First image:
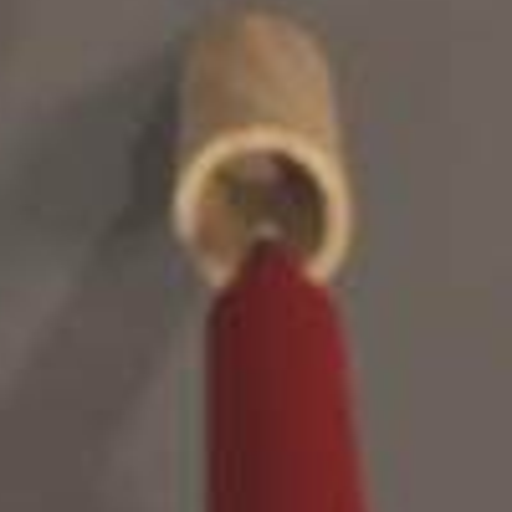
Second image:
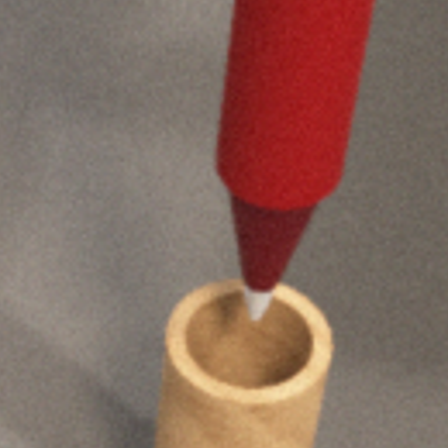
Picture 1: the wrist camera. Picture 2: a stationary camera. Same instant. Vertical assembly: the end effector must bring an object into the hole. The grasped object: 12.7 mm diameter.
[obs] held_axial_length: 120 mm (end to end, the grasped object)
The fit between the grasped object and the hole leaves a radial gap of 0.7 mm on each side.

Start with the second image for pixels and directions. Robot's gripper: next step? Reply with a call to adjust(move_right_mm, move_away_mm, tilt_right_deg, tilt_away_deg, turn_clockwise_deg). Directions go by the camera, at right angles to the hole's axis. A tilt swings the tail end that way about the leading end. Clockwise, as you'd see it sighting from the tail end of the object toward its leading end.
adjust(-0.3, 0.3, 0, 0, 0)
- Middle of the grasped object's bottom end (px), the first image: (266, 228)
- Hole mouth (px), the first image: (262, 214)
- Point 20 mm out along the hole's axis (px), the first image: (268, 300)
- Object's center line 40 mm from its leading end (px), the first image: (279, 425)
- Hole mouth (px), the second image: (249, 339)
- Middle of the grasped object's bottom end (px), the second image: (255, 316)
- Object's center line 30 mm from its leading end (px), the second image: (286, 112)
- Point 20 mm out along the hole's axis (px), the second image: (268, 211)
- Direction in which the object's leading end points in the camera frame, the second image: [0.03, 0.60, 0.80]
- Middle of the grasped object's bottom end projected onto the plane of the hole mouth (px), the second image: (251, 341)
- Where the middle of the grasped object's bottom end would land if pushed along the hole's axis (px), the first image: (265, 211)
